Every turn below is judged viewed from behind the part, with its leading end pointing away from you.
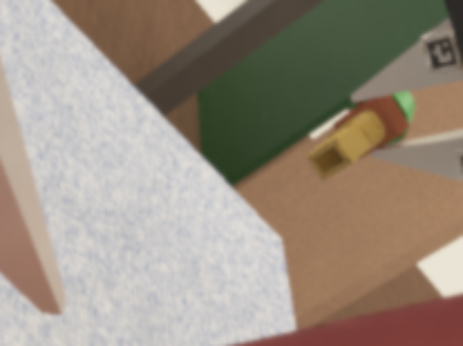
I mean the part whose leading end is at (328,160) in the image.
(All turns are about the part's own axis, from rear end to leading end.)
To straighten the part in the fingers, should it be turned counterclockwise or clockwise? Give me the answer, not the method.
Counterclockwise
